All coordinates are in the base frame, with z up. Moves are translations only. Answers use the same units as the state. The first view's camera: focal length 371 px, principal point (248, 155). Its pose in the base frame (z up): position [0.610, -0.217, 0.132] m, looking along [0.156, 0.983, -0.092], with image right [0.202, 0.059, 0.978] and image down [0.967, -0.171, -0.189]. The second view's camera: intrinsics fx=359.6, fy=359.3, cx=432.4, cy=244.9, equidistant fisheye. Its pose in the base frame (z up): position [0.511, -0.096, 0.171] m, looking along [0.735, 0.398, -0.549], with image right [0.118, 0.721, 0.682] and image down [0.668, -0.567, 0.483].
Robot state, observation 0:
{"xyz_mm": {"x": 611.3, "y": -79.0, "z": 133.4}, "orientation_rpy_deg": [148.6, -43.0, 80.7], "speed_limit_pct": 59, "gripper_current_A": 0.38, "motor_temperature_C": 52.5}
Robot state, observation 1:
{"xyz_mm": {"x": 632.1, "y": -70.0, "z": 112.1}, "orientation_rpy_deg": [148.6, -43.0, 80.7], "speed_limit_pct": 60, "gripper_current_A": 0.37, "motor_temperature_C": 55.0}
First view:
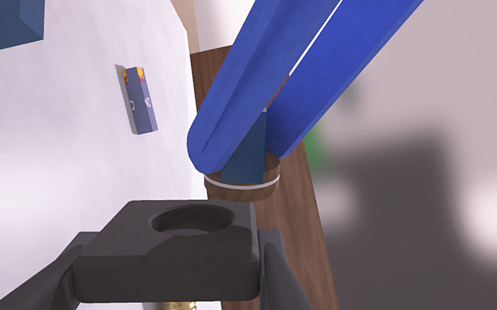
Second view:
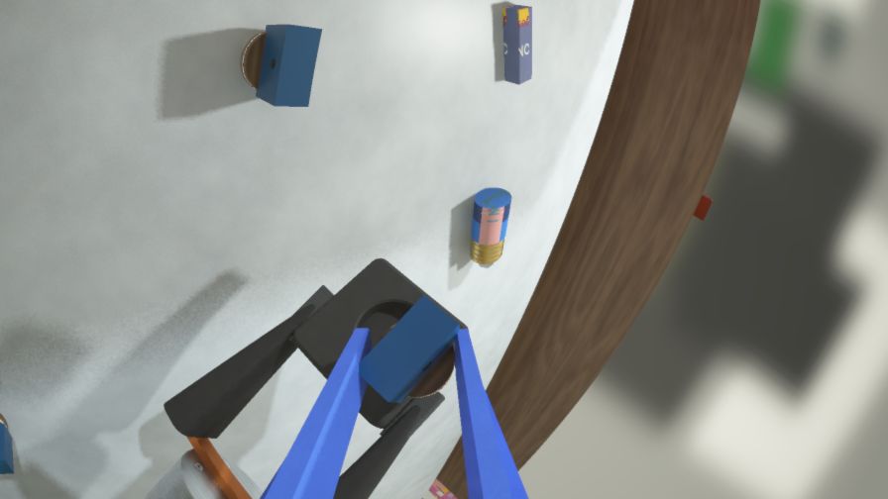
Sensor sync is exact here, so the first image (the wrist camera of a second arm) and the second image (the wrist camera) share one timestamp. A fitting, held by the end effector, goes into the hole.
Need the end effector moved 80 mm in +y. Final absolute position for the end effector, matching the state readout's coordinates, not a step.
{"x": 632.1, "y": 10.0, "z": 112.1}

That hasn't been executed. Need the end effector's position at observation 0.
{"x": 611.3, "y": -79.0, "z": 133.4}

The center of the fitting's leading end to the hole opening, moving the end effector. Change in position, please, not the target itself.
{"x": 10.2, "y": 2.3, "z": -23.3}
